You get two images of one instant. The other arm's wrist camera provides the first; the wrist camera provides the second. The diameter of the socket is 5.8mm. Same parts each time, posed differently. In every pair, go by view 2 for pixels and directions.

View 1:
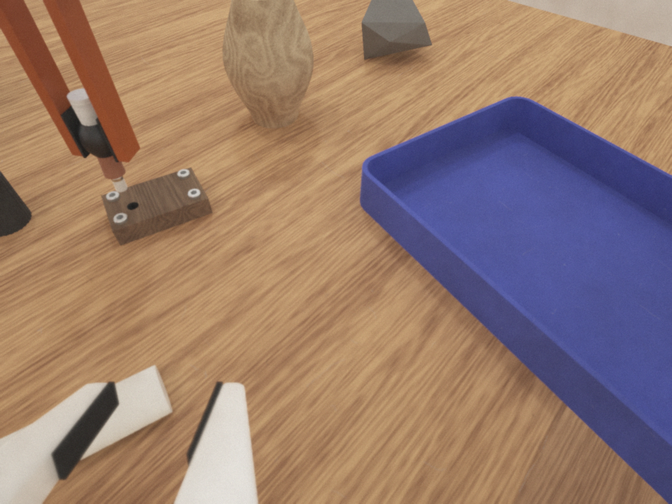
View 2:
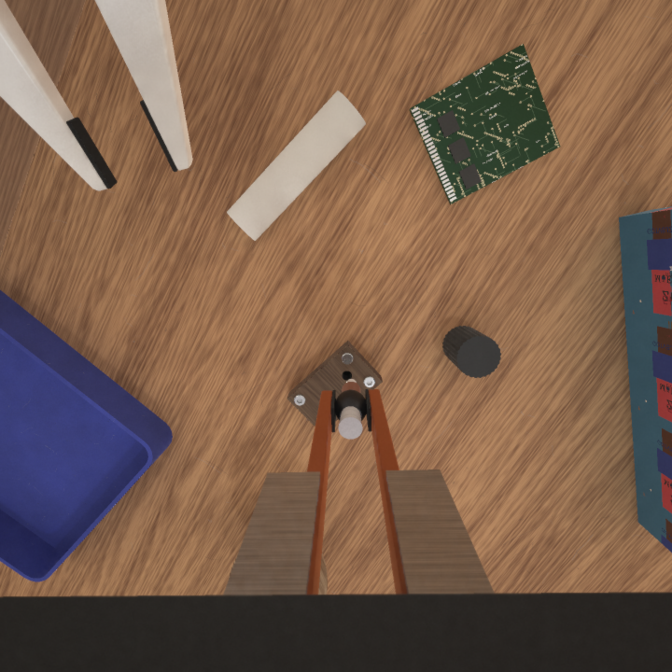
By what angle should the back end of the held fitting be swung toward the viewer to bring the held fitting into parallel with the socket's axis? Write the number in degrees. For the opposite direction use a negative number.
+2
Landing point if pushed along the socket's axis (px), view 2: x=351, y=377

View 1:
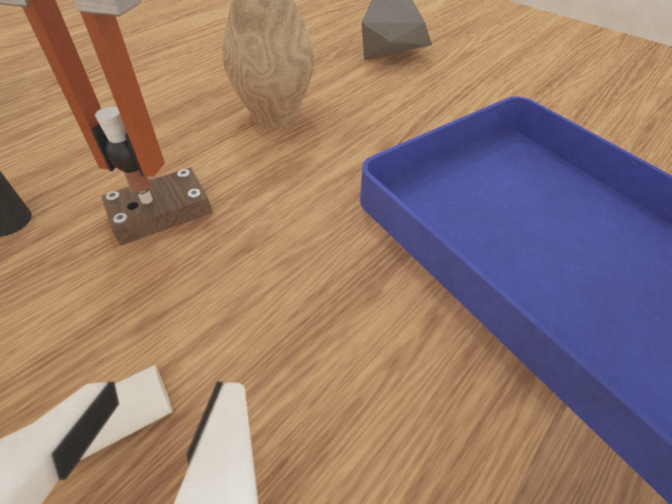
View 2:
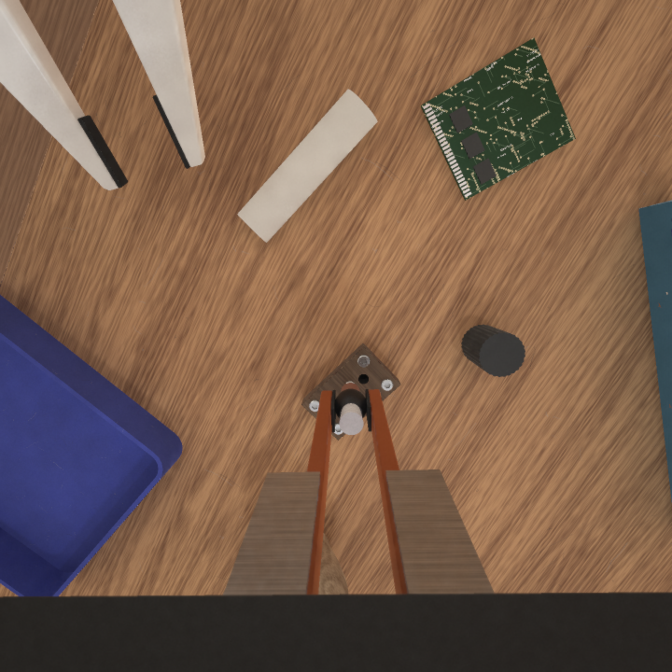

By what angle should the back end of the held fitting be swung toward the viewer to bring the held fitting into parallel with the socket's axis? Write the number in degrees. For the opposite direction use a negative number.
0
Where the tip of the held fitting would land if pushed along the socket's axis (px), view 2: x=350, y=384

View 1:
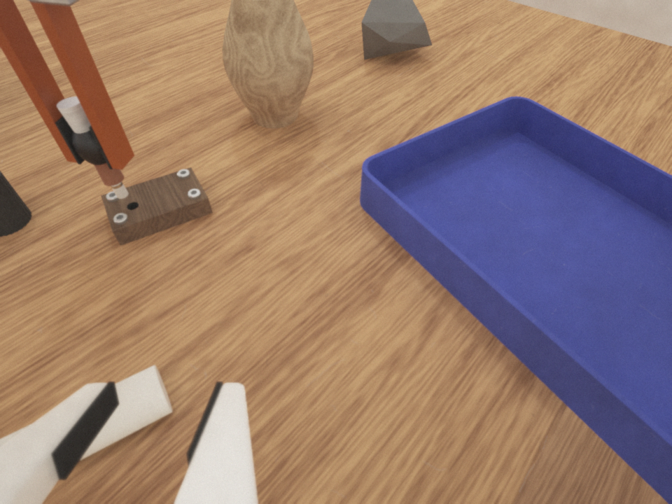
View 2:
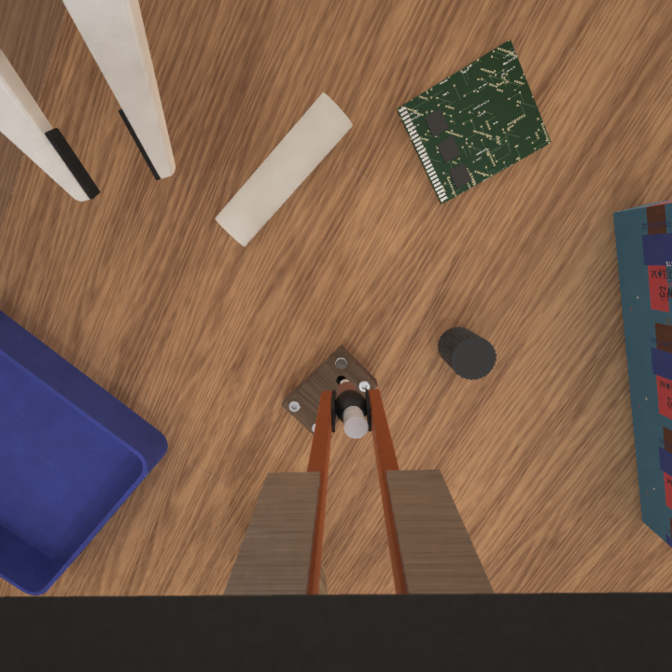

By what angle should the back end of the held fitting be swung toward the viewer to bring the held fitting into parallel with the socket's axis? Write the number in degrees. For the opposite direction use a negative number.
+1
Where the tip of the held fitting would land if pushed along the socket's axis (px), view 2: x=345, y=379

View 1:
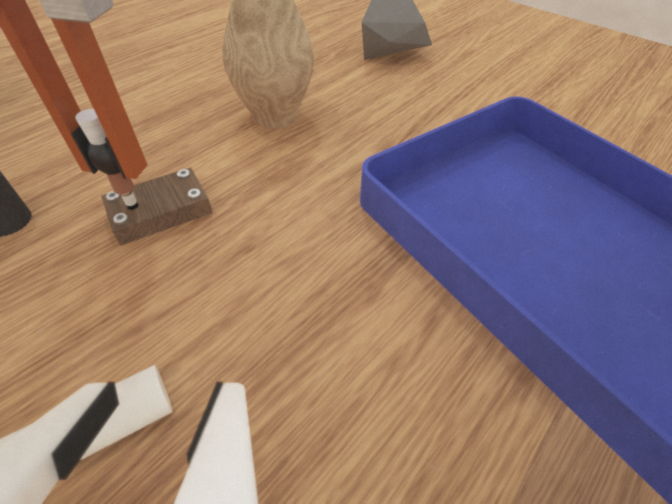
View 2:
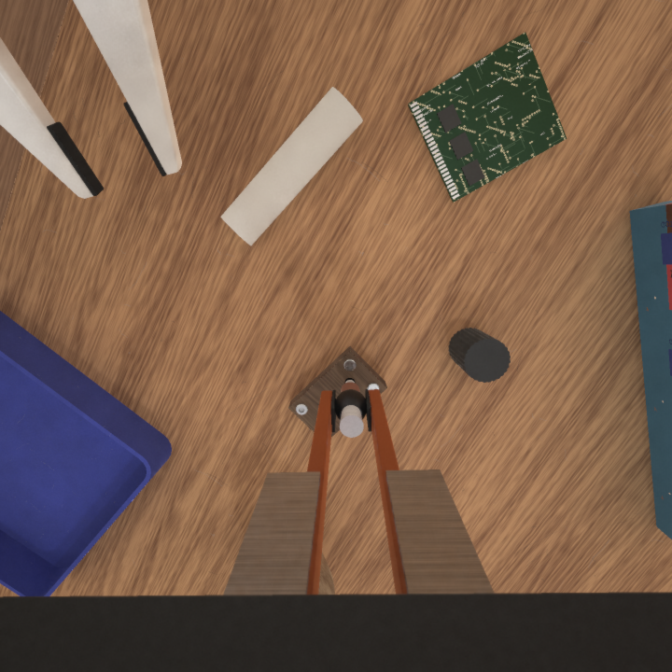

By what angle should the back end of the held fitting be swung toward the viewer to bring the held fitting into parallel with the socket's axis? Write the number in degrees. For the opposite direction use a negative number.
0
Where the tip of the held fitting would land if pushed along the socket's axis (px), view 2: x=349, y=382
